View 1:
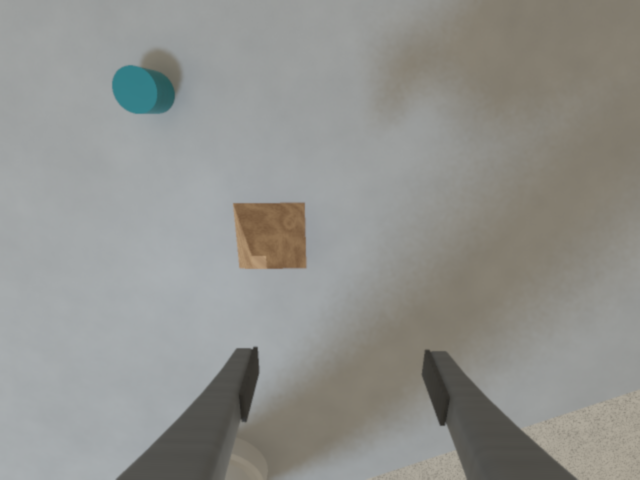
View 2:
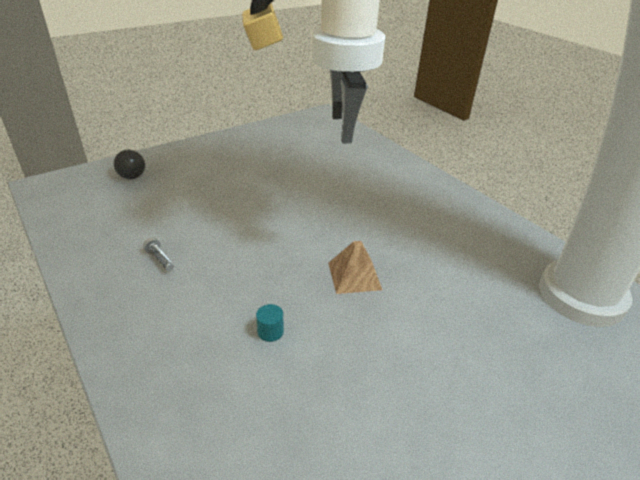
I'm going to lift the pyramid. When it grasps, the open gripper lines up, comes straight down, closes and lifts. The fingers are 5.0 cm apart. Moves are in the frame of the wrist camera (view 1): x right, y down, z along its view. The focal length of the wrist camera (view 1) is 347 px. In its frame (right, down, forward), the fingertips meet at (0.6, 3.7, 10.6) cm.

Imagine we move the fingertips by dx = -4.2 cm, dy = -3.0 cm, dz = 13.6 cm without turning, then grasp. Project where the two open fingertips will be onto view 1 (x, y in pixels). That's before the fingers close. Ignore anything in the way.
(232, 248) and (304, 249)

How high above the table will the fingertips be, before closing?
2.2 cm

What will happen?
It's held firmly, and lifts cleanly.

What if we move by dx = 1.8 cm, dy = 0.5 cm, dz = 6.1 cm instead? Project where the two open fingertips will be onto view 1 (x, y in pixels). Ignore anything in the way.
(317, 326) and (421, 327)

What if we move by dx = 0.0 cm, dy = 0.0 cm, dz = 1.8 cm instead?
(268, 341) and (407, 343)

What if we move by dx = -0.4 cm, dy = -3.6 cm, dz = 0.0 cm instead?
(245, 241) and (408, 243)
